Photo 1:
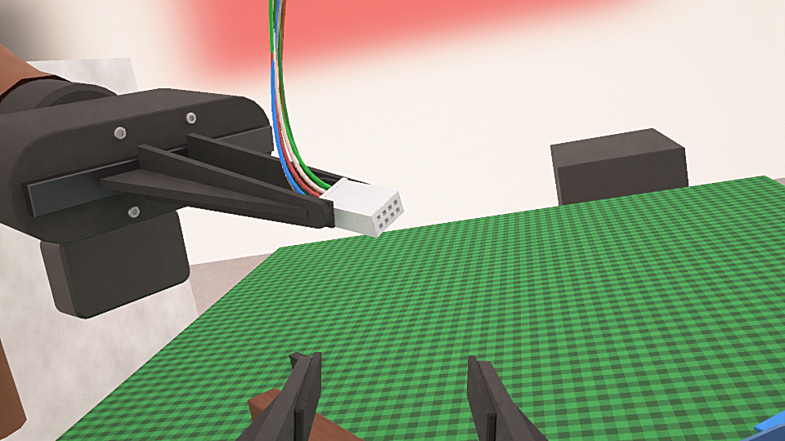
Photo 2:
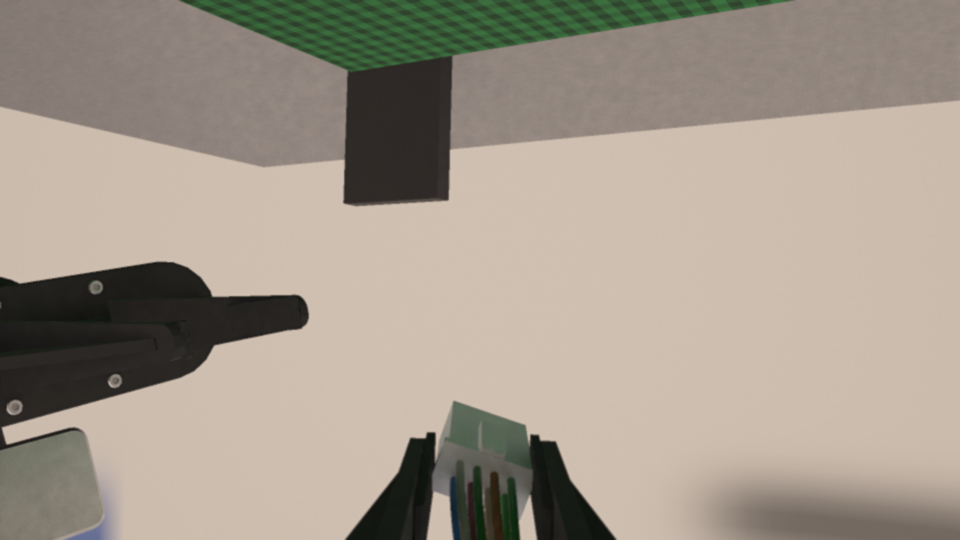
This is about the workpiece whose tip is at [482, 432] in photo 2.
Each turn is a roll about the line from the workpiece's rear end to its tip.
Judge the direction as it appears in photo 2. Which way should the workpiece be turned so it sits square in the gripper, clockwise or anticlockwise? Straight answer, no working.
Anticlockwise
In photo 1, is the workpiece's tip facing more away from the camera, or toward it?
Toward
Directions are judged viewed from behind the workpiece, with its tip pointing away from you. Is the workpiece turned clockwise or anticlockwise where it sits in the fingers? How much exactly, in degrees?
18 degrees clockwise
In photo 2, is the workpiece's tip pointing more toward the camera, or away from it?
Away
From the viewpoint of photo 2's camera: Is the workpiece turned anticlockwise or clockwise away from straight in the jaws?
Clockwise
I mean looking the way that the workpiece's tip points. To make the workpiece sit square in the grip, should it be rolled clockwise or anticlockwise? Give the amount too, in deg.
18 degrees anticlockwise
